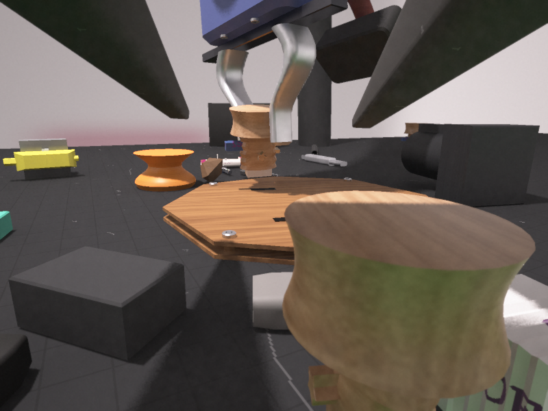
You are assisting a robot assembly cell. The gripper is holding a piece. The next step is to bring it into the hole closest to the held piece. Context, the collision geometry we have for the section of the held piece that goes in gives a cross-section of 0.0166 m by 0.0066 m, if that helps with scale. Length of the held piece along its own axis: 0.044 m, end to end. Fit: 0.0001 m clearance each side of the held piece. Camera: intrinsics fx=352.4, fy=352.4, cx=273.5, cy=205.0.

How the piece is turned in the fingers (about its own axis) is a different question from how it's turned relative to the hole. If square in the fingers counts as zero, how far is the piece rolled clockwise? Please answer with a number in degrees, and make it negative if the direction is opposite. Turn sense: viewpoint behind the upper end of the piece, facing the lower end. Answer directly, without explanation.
23
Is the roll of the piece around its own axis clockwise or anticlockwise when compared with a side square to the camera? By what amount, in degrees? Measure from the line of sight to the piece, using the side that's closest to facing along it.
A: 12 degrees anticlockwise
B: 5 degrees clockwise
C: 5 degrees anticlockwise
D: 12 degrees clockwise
A
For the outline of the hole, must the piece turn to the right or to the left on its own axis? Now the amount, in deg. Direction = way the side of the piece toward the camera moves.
left, 2 degrees
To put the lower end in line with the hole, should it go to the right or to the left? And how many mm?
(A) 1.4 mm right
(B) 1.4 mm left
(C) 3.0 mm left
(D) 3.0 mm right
D
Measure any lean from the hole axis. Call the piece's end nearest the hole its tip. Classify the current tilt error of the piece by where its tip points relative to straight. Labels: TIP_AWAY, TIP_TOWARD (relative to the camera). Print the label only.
TIP_AWAY
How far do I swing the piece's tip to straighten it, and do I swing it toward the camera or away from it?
8°, toward the camera
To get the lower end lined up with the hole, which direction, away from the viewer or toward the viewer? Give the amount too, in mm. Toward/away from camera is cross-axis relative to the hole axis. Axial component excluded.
Can't tell exactly from this view: somewhere between 5.0 mm toward and 9.0 mm away. A closer look or another angle would help.
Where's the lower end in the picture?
(258, 175)
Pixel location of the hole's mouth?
(263, 189)
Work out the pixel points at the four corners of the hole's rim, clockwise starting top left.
(249, 188), (274, 187), (276, 189), (251, 190)
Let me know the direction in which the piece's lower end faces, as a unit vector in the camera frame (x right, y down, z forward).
[0.00, 0.92, 0.40]
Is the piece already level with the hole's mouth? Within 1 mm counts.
no
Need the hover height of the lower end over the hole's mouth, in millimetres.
9.0 mm
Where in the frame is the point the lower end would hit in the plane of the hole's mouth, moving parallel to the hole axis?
(258, 188)
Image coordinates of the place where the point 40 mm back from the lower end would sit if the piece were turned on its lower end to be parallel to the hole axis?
(258, 113)
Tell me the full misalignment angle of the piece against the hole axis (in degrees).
8 degrees
